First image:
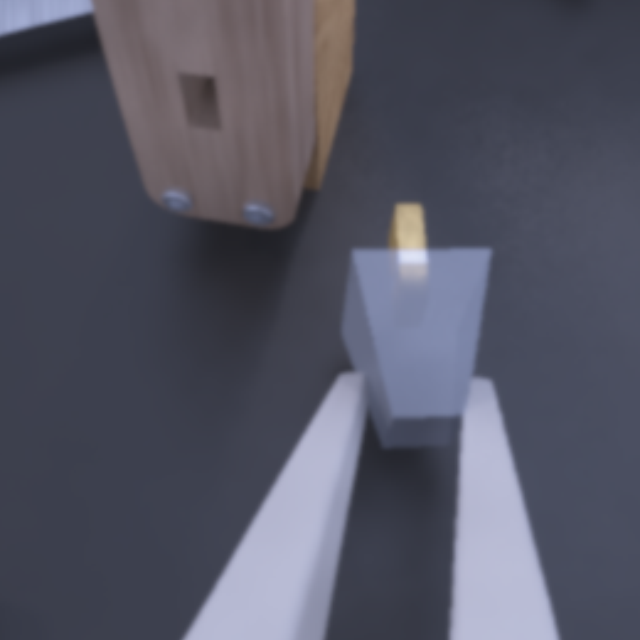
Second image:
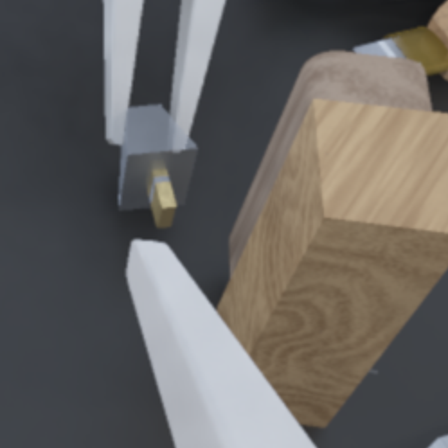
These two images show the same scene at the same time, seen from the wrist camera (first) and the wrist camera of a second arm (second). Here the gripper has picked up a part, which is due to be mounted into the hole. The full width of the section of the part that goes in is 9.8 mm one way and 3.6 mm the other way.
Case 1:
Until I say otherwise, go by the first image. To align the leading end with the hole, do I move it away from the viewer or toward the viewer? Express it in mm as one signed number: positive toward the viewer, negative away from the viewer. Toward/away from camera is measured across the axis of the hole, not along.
14.1
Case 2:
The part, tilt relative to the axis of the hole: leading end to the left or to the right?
left
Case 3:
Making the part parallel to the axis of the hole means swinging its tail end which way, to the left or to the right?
left
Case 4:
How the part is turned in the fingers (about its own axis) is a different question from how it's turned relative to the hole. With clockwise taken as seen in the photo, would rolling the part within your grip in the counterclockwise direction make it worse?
No
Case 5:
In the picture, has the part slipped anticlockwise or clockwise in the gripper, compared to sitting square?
clockwise
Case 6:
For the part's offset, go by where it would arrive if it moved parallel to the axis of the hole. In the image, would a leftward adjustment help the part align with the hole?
Yes
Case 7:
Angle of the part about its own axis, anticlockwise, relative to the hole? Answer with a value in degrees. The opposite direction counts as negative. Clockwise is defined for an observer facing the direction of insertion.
-3
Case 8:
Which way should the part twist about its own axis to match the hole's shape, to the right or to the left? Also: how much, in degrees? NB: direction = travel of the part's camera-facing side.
left, 3°
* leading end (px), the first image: (404, 221)
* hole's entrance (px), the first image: (200, 102)
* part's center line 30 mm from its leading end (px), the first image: (421, 419)
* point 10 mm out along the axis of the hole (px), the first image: (177, 164)
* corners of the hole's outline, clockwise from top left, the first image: (177, 71), (214, 76), (223, 131), (188, 126)
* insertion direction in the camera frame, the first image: [0.11, -0.88, 0.47]
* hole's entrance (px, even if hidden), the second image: (303, 190)
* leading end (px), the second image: (166, 217)
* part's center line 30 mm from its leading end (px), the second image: (142, 126)
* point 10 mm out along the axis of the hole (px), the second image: (300, 157)
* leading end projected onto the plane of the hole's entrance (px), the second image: (166, 219)
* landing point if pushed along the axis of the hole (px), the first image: (404, 217)
